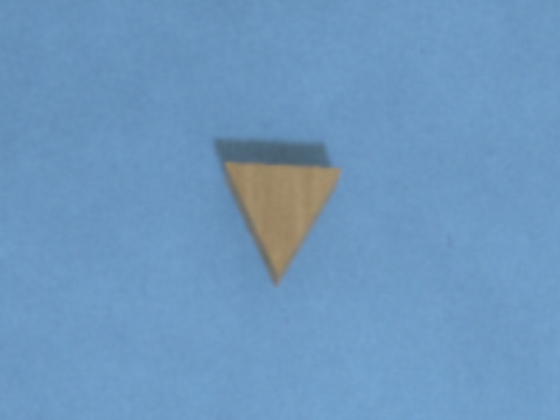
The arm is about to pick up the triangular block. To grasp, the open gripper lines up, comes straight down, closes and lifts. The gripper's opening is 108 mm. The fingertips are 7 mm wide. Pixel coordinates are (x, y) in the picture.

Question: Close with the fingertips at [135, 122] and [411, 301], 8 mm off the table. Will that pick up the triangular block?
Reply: Yes
